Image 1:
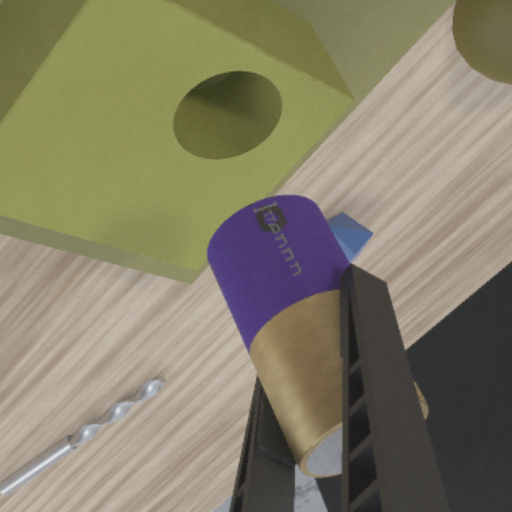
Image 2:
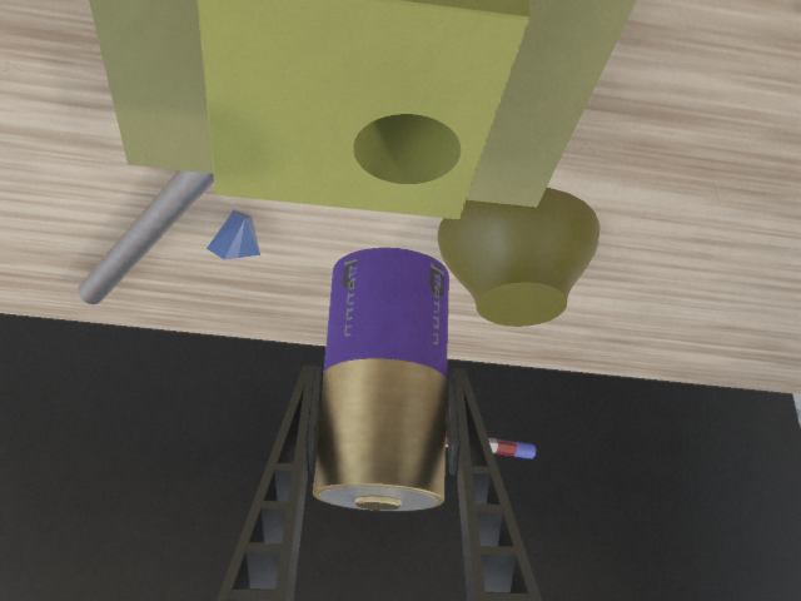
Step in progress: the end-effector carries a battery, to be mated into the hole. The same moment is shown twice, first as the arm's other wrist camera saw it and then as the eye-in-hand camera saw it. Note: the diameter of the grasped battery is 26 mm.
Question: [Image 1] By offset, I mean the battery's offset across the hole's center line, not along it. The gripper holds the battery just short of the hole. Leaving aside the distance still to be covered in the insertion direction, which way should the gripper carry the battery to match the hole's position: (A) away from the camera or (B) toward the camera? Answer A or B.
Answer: B

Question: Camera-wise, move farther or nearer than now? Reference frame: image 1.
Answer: Nearer

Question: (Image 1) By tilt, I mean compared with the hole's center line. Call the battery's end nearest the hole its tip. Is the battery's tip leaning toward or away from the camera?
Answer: It's leaning toward the camera.

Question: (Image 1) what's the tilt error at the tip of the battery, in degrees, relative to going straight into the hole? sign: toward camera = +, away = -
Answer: +5°

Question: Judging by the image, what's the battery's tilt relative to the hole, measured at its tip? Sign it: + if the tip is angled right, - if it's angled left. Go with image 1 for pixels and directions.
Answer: -2°
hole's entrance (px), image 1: (228, 117)
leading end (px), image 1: (264, 236)
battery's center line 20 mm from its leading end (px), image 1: (301, 310)
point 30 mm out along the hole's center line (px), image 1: (268, 206)
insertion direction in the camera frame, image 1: [-0.35, -0.73, 0.59]
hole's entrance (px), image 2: (407, 151)
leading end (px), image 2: (390, 273)
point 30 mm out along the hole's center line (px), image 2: (404, 253)
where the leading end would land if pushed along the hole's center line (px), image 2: (395, 146)
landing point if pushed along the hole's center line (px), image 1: (216, 124)
